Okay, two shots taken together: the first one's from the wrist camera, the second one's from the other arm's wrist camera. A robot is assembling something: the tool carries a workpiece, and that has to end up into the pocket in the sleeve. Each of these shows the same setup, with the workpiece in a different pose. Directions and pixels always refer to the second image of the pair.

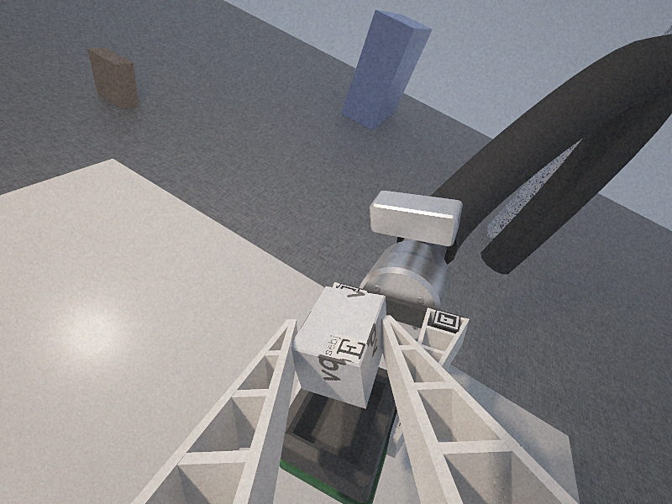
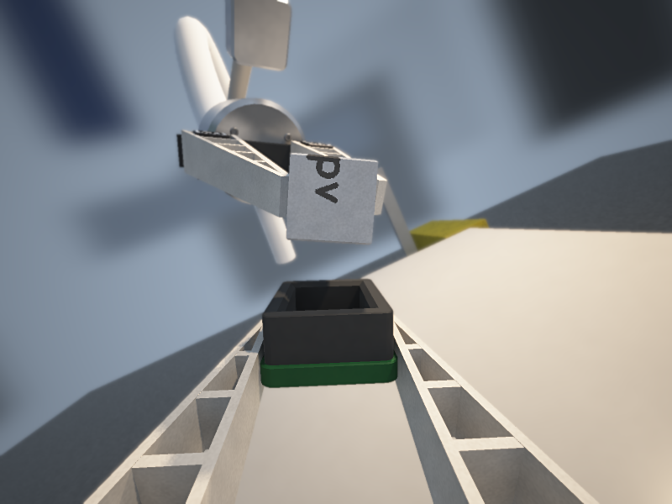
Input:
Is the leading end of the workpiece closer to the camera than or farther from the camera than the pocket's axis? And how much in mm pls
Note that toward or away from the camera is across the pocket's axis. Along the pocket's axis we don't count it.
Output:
closer, 7 mm
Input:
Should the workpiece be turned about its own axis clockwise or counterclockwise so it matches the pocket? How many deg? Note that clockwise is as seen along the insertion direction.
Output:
clockwise, 3.5°
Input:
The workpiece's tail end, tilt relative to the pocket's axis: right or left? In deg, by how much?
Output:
right, 5.4°

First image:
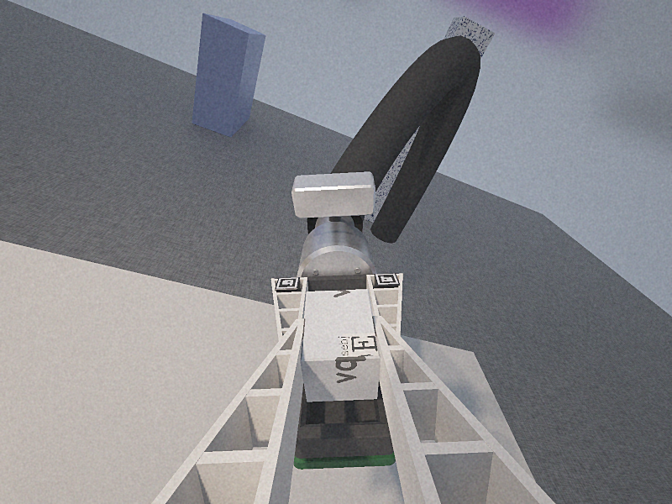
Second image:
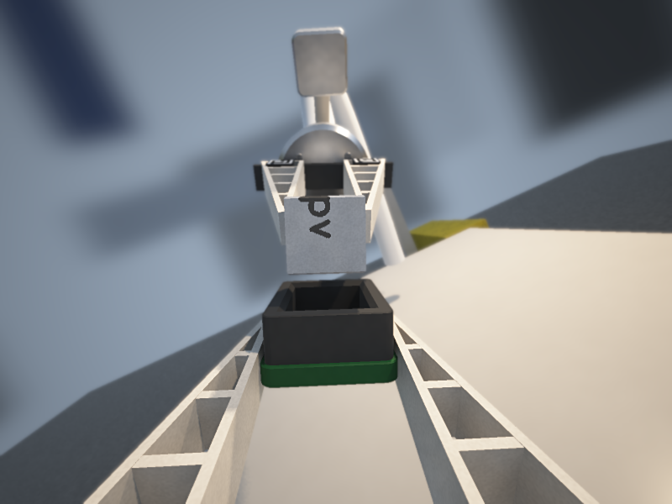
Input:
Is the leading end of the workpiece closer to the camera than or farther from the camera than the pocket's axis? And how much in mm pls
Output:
0 mm
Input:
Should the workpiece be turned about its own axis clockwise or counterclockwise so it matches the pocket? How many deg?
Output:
0.0°
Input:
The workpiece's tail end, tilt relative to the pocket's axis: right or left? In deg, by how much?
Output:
0.0°

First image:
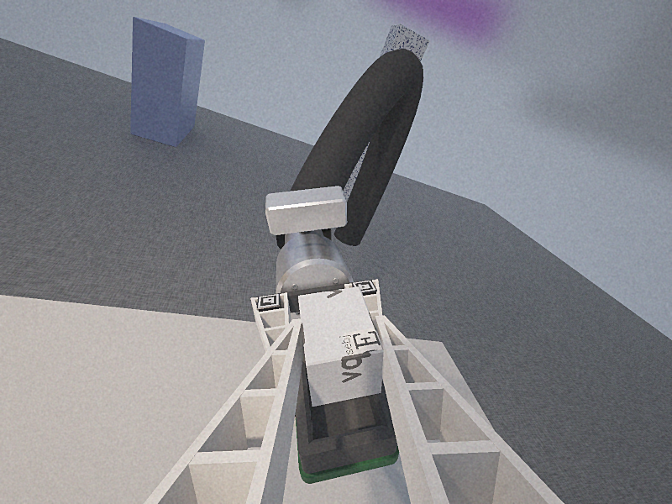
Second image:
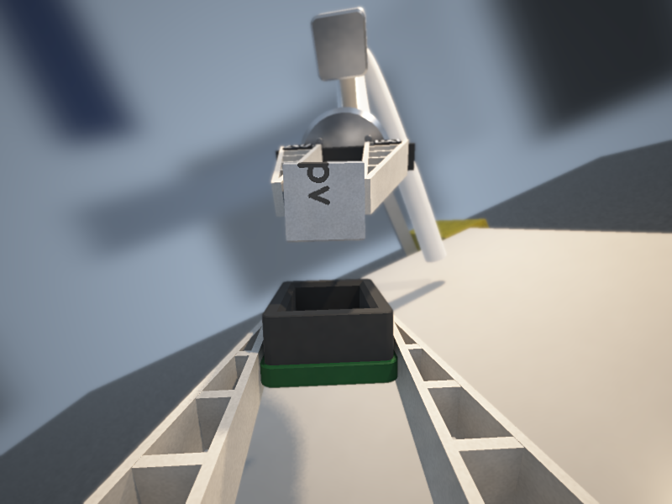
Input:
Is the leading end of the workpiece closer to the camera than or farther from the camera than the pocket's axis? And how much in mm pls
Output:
farther, 1 mm
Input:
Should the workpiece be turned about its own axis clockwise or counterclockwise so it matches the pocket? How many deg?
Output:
0.0°
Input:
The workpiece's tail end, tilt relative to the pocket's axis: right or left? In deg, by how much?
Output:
0.0°

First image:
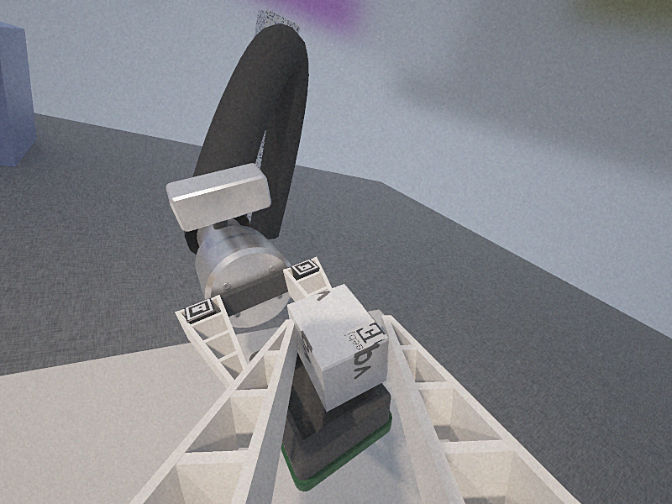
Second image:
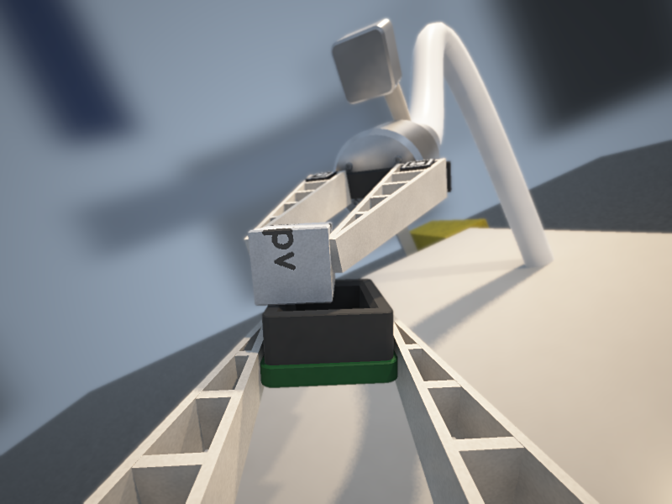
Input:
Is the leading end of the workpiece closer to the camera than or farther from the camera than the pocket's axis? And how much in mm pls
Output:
farther, 1 mm
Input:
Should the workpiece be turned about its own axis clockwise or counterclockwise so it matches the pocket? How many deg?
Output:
counterclockwise, 3.8°
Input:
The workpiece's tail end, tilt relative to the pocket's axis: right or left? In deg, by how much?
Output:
left, 1.9°
